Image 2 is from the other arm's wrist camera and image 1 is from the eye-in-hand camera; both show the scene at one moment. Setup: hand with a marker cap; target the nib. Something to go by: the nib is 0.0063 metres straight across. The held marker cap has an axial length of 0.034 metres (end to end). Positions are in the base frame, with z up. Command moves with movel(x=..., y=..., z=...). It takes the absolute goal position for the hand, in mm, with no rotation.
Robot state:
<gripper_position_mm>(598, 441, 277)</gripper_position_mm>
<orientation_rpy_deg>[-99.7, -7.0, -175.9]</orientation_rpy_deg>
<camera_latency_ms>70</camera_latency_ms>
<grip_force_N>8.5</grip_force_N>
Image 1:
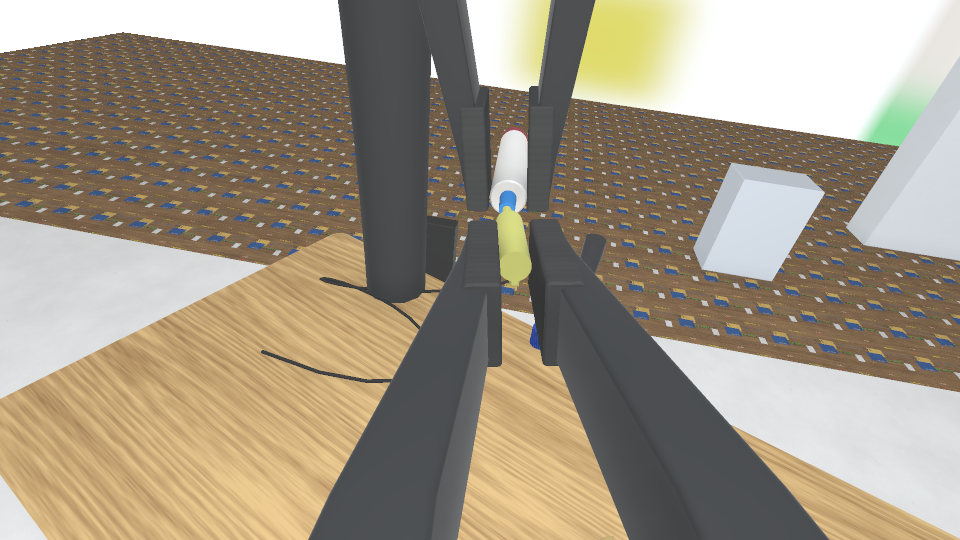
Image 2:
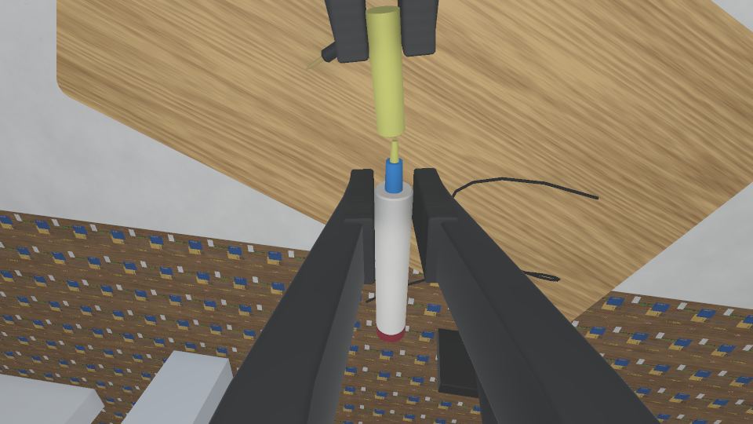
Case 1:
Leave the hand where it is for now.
movel(x=598, y=441, z=277)
